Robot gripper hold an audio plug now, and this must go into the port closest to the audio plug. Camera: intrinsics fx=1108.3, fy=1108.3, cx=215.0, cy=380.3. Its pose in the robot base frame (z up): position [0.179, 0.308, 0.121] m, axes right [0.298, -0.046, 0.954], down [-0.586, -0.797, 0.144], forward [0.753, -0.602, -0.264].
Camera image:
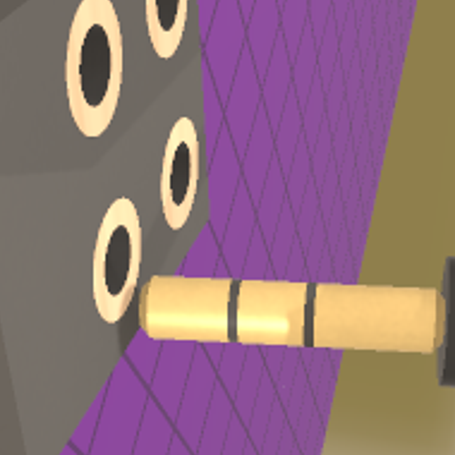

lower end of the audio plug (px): (143, 306)
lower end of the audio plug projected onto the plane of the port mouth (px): (128, 304)
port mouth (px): (117, 260)
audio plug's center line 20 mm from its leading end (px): (340, 316)
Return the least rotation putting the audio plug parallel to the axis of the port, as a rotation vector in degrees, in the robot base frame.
[-1, -9, 0]
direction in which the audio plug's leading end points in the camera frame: [-0.99, -0.06, 0.13]
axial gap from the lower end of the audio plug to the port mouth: 1.6 mm
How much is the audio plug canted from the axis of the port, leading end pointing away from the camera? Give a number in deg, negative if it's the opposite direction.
-8
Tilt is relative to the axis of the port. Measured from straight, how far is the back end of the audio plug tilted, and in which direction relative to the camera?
8°, away from the camera
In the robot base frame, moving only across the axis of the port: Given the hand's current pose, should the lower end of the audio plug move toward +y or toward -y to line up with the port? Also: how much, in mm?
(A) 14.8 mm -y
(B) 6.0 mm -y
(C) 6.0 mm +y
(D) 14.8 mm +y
C
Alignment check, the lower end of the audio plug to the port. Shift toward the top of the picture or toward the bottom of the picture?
up
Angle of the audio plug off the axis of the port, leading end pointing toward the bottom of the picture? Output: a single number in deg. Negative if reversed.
5
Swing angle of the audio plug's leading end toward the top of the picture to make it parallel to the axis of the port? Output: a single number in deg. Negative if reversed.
5
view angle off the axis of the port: 69 degrees
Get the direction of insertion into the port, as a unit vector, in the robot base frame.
[0.00, 0.00, -1.00]
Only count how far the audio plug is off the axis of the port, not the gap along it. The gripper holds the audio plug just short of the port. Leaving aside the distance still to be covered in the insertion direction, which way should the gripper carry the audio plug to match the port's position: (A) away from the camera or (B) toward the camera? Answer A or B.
B
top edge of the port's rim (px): (122, 224)
